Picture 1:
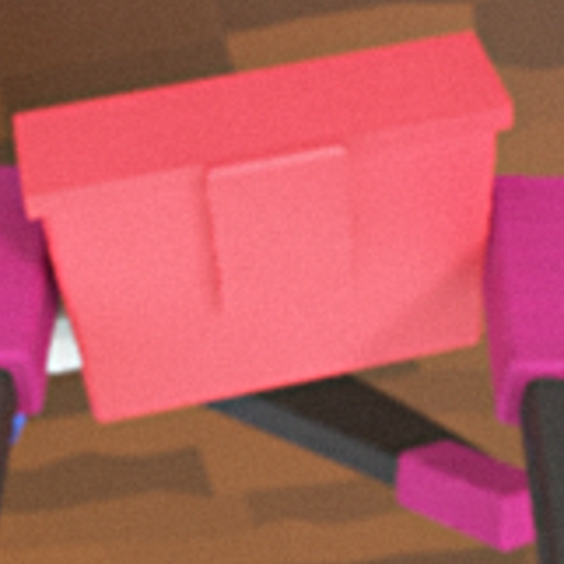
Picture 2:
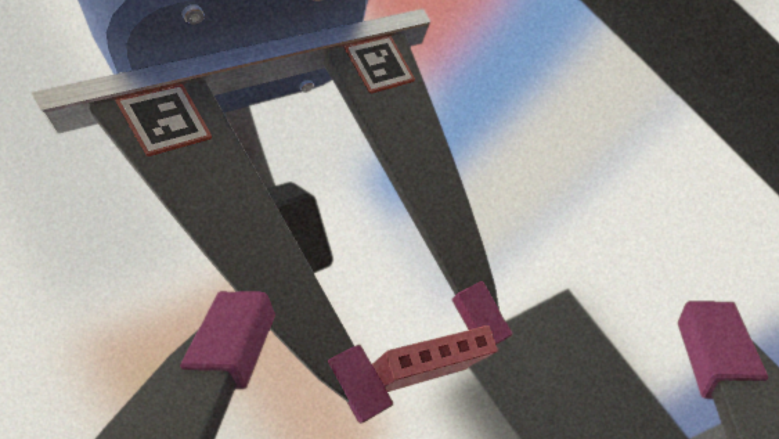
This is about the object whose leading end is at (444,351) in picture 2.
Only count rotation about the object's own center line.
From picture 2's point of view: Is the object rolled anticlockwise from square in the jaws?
No

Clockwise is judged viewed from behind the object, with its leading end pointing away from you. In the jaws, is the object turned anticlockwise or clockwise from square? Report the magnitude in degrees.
Anticlockwise, 13 degrees

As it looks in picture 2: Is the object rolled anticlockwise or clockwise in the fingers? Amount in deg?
Clockwise, 13 degrees
